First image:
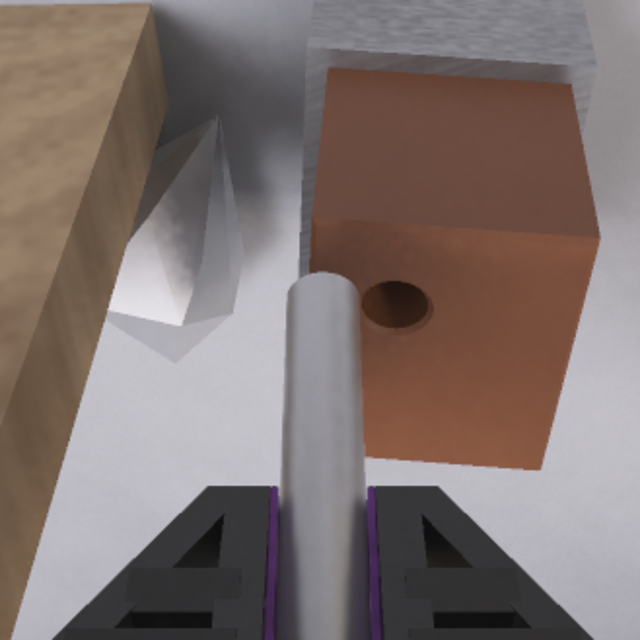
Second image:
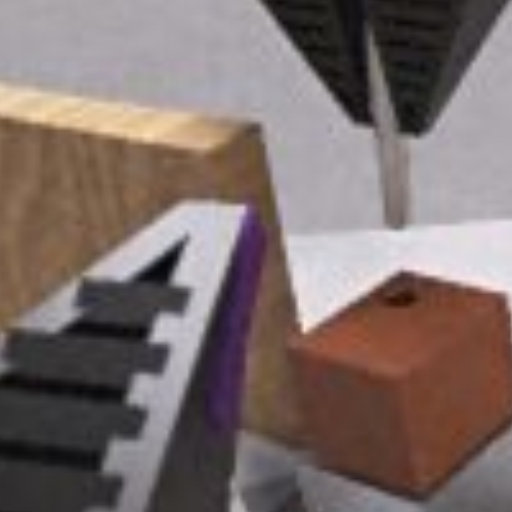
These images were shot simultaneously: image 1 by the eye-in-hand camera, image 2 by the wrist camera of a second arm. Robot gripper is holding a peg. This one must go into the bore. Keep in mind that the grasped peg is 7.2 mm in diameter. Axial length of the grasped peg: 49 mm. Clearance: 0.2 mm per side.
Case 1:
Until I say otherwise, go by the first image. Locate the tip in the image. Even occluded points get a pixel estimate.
(322, 298)

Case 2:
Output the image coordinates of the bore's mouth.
(394, 308)

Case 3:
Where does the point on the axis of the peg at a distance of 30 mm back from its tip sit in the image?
(322, 572)

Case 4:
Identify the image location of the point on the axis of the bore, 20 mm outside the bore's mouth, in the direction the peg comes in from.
(392, 452)

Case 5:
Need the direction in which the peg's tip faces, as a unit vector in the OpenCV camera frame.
[0.00, -0.62, 0.78]

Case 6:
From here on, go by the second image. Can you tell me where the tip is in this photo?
(400, 223)

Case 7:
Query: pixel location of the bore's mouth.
(400, 298)

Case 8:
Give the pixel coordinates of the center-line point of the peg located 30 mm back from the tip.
(387, 104)

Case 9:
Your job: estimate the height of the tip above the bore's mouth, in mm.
12.0 mm

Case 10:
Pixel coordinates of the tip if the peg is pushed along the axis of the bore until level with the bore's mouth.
(408, 268)

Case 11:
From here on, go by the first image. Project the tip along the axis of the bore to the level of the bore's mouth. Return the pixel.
(330, 219)

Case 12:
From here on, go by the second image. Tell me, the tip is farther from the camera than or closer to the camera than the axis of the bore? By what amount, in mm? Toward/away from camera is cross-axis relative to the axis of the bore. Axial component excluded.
farther, 14.8 mm

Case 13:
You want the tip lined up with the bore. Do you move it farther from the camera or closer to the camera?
closer

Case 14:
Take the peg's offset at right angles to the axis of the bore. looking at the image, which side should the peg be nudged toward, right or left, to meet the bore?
left

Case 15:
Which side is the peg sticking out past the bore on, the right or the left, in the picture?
right

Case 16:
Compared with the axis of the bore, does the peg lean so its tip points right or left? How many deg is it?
left, 3°

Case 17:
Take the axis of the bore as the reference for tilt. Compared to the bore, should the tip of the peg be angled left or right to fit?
Right.

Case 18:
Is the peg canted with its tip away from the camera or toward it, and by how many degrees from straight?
Tip away from the camera, 2°

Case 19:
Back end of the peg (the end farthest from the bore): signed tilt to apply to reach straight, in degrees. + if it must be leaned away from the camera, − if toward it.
2°
